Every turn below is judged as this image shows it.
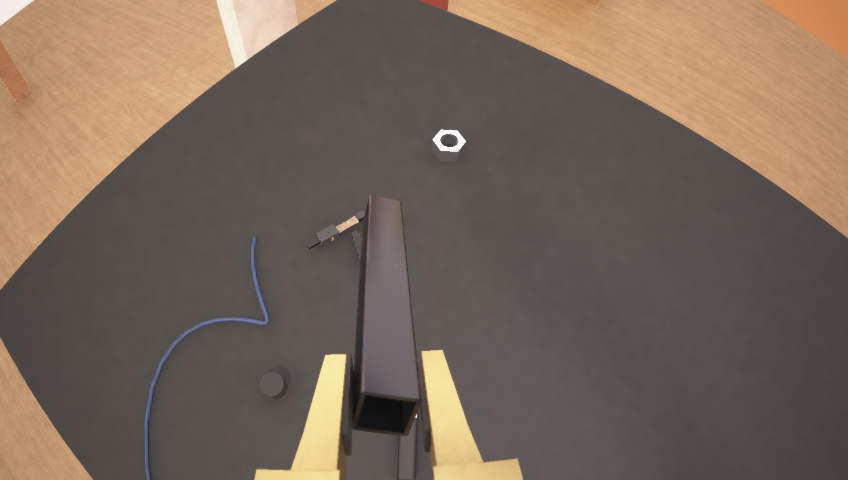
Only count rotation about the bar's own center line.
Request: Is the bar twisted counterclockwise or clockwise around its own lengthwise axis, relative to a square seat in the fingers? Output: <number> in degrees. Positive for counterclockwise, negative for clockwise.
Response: -15
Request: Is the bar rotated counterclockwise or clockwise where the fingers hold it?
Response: Clockwise
